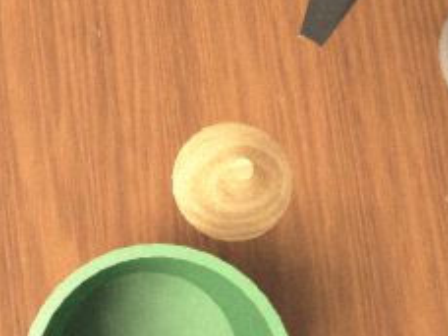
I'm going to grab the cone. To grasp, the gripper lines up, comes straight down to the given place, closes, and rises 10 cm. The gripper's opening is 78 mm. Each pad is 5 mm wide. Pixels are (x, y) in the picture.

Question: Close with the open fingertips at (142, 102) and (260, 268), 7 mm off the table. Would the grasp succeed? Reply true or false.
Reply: false
